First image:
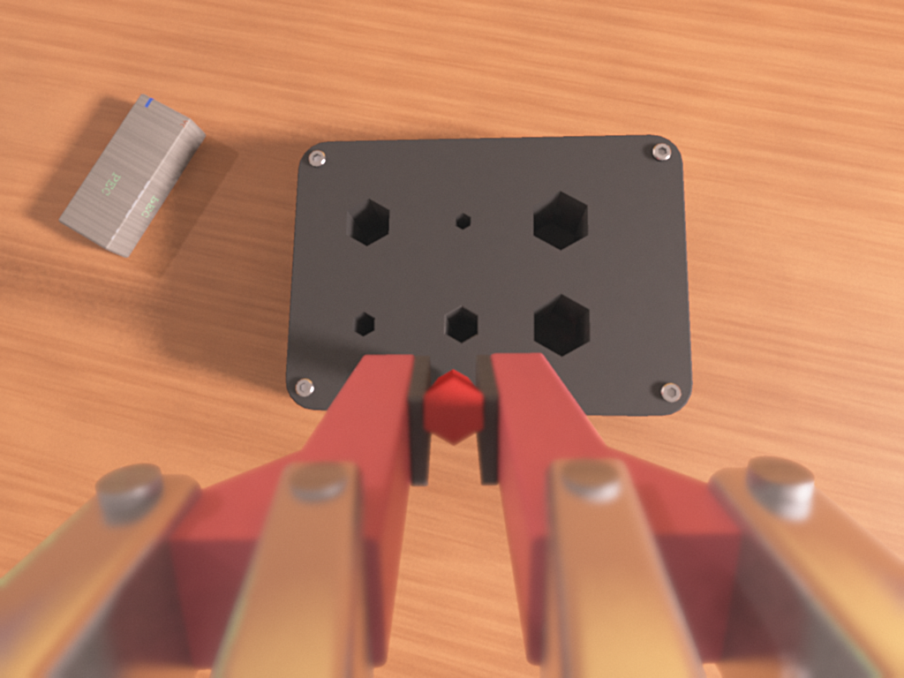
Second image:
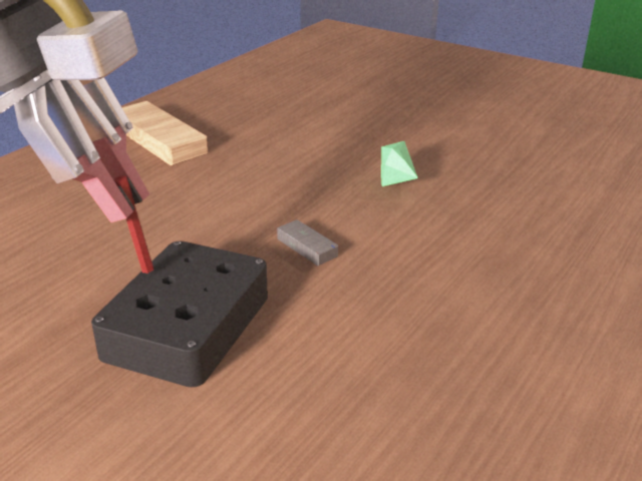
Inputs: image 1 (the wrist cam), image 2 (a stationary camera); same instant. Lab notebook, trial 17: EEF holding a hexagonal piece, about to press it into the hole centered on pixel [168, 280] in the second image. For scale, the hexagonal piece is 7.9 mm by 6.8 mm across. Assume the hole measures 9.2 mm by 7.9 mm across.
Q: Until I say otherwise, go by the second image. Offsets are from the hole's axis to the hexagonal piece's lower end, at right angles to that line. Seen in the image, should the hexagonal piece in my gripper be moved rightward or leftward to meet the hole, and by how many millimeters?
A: Rightward, 11.5 mm
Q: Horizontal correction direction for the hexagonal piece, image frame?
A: right
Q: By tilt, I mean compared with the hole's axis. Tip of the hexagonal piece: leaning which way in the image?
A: Right
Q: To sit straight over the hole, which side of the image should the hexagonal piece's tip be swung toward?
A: Left
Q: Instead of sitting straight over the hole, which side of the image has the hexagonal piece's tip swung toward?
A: Right
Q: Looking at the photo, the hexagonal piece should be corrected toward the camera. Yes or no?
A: Yes
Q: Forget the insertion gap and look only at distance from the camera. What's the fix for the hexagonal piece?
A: Move it toward the camera.
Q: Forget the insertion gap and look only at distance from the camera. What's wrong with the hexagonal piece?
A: Too far from the camera.
